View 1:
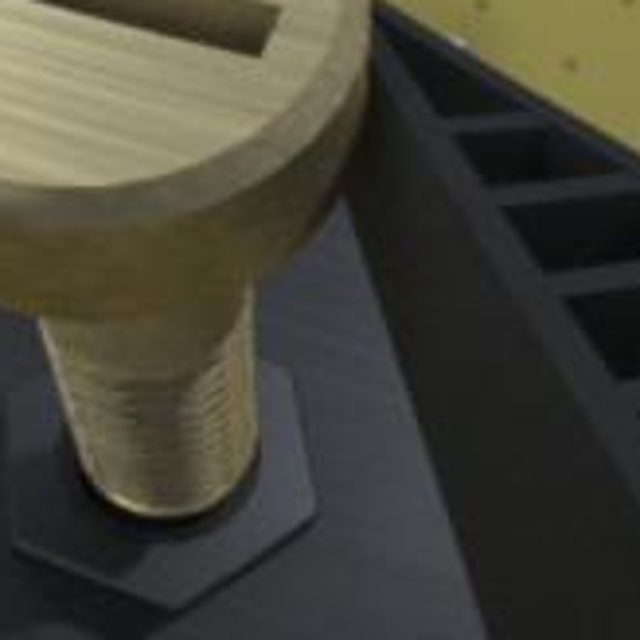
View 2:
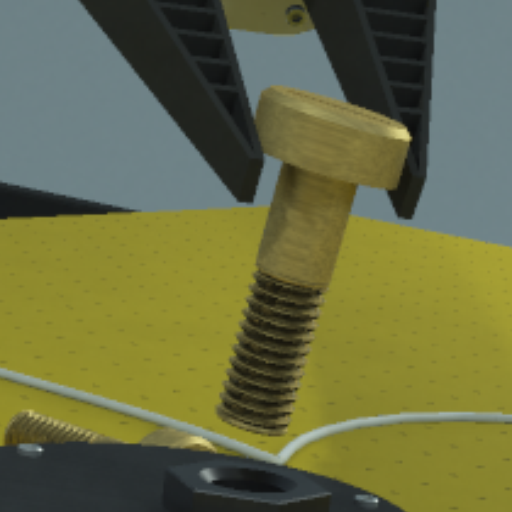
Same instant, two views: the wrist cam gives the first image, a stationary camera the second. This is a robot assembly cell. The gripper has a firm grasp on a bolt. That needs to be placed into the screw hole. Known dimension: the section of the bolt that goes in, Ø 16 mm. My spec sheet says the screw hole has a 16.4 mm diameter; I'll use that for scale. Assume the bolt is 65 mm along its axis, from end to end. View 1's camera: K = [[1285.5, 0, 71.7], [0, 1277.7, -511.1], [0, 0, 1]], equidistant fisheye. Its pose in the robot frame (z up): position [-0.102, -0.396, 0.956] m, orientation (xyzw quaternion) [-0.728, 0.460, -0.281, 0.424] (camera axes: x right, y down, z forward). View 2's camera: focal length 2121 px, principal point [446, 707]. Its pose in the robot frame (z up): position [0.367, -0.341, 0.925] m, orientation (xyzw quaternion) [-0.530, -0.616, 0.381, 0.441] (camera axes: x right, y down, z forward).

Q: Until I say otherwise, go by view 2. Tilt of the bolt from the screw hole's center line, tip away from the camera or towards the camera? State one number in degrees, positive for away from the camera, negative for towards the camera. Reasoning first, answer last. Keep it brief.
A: If it were straight, the bolt would be seen about 78° from end-on
It's seen about 76° from end-on
Its top leans 78 - 76 = 2° towards the camera, so its tip points away from the camera
Final answer: 2

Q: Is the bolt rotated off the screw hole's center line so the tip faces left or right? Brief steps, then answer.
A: Tip at [251, 423]
50 mm back along its center line: [317, 184]
If it were straight, that would be at [278, 175]
The difference has a component of 39.1 px right
At about 5.1 px/mm, that's 39.1 / 5.1 = 7.7 mm
Its top leans asin(7.7 / 50) = 9° that way, so its tip points left
Final answer: Left

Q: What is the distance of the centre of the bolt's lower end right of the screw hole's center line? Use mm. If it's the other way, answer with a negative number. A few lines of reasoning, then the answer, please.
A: Tip at [251, 423], screw hole at [248, 479]
Gap along the axis ≈ 11.2 mm
Pushed straight in, it lands at [245, 476]
Its miss has a component of 3.6 px left
Scale that way ≈ 4.88 px/mm
Offset = 3.6 / 4.88 = 0.7 mm
Final answer: -0.7

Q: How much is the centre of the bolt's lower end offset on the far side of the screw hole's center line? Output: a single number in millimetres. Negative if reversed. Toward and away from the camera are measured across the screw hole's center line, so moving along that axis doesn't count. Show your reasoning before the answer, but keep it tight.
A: View 2: tip at [251, 423], screw hole at [248, 479]
View 1: tip at [168, 444], screw hole at [159, 454]
Let g be the gap along the axis, d the offset away from view 2's camera, and s the offset to the right in view 2
s ≈ -0.7 mm
In view 2 it looks 11.5 mm out along the axis: 0.97 g + 0.23 d = 11.5
In view 1 it looks 1.2 mm out along the axis: 0.32 g - 0.95 d + 0.06 s = 1.2
Solving: g = 11.3 mm, d = 2.5 mm
Final answer: 2.5
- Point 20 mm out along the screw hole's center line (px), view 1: [175, 389]
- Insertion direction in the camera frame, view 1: [-0.02, 0.88, 0.48]
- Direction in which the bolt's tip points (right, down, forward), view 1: [0.11, 0.91, 0.40]
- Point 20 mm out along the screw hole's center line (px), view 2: [259, 383]
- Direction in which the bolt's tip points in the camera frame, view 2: [-0.29, 0.90, 0.33]
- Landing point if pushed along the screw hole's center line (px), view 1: [159, 477]

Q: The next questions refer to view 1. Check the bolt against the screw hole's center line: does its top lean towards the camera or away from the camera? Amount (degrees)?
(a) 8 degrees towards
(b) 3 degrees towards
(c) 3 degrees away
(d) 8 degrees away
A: c

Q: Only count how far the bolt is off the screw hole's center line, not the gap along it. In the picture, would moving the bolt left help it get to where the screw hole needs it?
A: Yes

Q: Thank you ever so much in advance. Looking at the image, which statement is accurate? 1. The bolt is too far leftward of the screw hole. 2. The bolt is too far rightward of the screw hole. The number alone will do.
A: 2
